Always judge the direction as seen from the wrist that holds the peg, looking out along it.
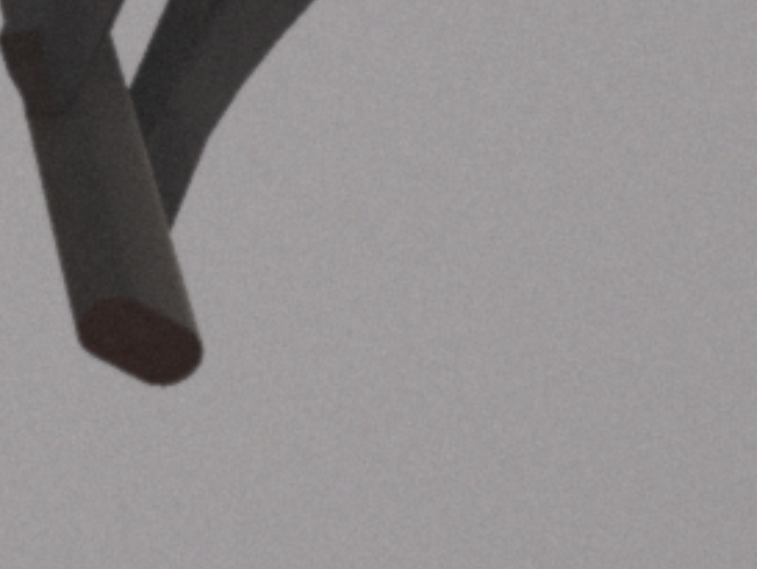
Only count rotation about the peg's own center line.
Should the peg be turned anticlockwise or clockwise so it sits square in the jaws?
Anticlockwise
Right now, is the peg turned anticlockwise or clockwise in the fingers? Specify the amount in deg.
29° clockwise
